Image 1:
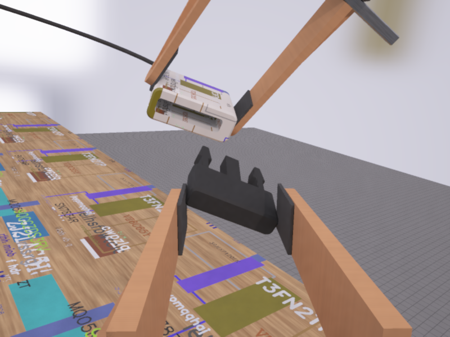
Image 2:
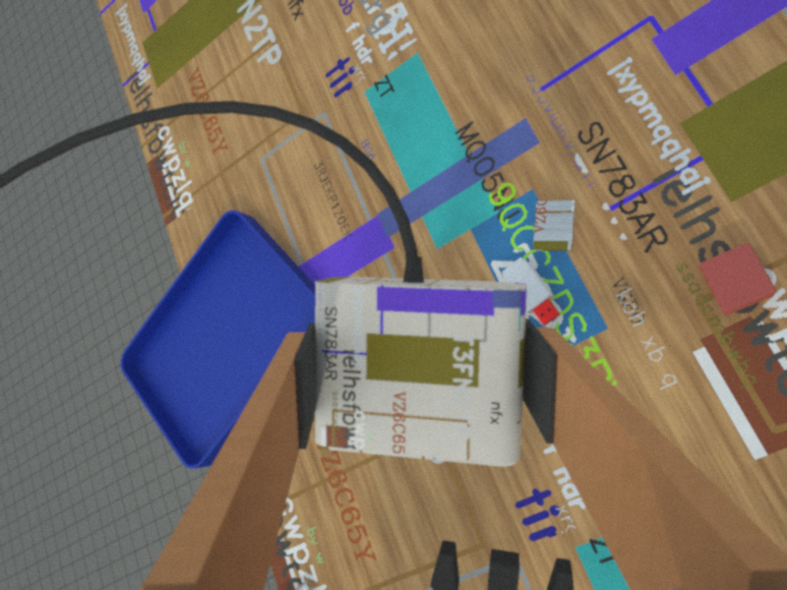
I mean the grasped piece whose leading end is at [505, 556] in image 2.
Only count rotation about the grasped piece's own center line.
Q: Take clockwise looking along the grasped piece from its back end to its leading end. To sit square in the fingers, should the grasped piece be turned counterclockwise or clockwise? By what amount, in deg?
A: 25 deg counterclockwise
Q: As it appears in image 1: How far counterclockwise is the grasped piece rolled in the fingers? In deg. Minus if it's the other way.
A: -25
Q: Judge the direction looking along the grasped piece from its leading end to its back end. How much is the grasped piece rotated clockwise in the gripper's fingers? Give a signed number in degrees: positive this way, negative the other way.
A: -25
